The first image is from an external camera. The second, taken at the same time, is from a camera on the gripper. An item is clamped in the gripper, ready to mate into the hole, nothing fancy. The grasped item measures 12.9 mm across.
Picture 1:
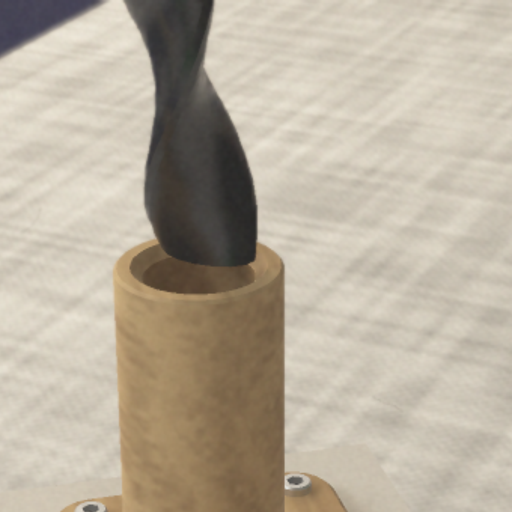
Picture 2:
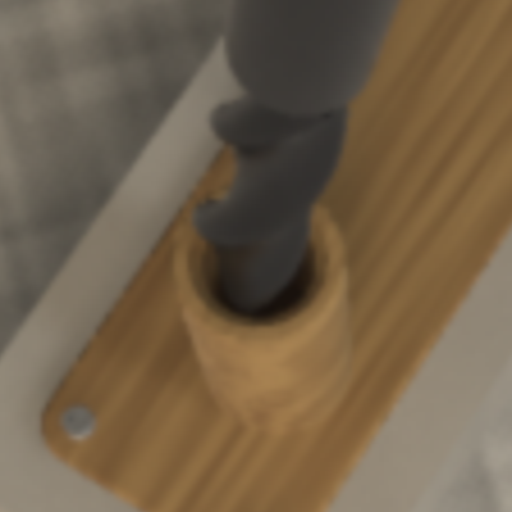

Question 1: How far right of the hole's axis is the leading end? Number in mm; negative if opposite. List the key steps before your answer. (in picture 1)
Leading end at (208, 252), hole at (198, 265)
Gap along the axis ≈ 1.0 mm
Pushed straight in, it lands at (208, 260)
Its miss has a component of 10.3 px right
Scale that way ≈ 8.6 px/mm
Offset = 10.3 / 8.6 = 1.2 mm
=> 1.2

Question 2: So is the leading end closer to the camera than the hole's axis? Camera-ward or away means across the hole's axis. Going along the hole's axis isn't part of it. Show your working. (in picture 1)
Picture 1: leading end at (208, 252), hole at (198, 265)
Picture 2: leading end at (241, 257), hole at (257, 260)
Let g be the gap along the axis, d the offset away from picture 1's camera, and s the offset to the right in picture 1
s ≈ 1.2 mm
In picture 1 it looks 1.5 mm out along the axis: 0.91 g + 0.41 d = 1.5
In picture 2 it looks -1.7 mm across the axis (right is positive): -0.84 d - 0.55 s = -1.7
Solving: g = 1.1 mm, d = 1.2 mm
=> no

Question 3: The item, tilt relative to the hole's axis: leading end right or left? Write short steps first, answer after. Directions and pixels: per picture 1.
Leading end at (208, 252)
30 mm back along its center line: (168, 10)
If it were straight, that would be at (204, 1)
The difference has a component of 35.9 px left
At about 9.18 px/mm, that's 35.9 / 9.18 = 3.9 mm
Its back end leans asin(3.9 / 30) = 7° that way, so its leading end points right
=> right

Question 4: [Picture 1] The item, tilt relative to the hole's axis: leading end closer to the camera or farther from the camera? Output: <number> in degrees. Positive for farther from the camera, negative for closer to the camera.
4
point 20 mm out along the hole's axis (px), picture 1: (195, 101)
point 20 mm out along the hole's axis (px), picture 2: (246, 201)
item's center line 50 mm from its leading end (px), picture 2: (281, 113)
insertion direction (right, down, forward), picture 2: [0.00, 0.20, 0.98]
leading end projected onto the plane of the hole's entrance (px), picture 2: (242, 260)

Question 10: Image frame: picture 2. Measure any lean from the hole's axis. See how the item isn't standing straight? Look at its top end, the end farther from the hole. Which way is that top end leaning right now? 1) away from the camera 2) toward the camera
2
